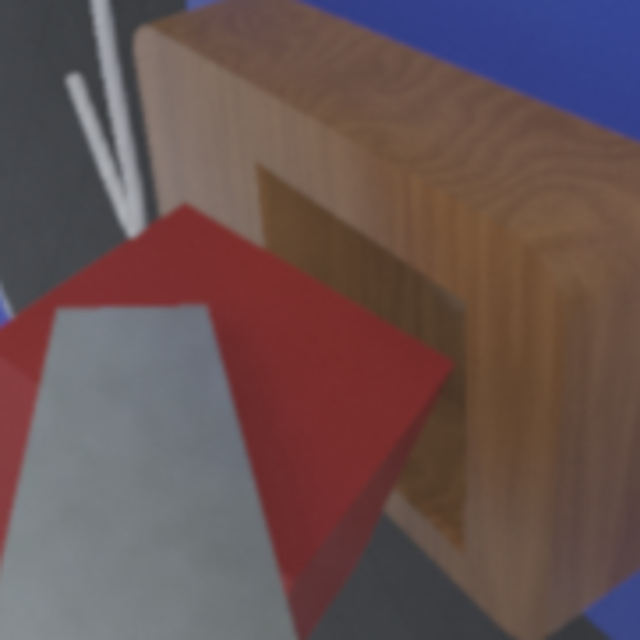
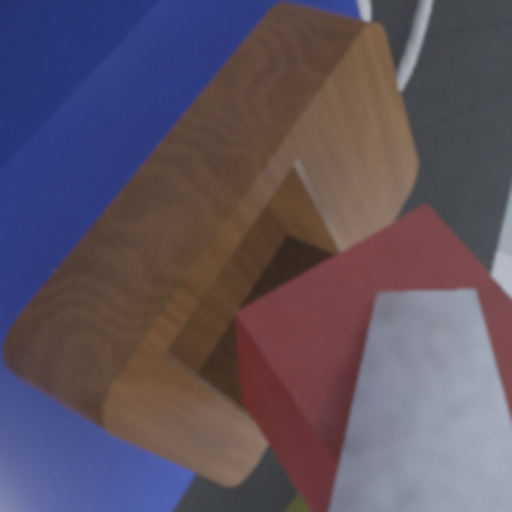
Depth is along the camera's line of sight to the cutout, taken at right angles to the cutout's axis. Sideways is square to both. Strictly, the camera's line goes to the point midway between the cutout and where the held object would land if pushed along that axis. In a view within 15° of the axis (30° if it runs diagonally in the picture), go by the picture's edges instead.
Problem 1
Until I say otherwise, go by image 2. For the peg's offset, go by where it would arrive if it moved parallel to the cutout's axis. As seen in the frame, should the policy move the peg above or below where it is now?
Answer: Below
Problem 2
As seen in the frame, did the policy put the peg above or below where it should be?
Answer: Above
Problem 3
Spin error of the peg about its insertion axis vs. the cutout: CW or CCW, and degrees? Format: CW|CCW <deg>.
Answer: CW 15.6
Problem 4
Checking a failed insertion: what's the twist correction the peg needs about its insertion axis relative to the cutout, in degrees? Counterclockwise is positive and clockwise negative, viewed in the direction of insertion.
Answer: 15.6°
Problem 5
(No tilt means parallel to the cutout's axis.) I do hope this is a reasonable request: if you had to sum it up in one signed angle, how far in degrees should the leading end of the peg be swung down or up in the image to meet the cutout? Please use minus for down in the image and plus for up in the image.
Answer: -26.7°
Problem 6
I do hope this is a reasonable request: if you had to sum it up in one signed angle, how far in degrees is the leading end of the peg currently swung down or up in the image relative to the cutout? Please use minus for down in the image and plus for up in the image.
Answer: +26.7°
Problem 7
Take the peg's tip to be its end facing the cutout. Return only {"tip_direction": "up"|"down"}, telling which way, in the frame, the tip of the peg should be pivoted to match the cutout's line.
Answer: {"tip_direction": "down"}
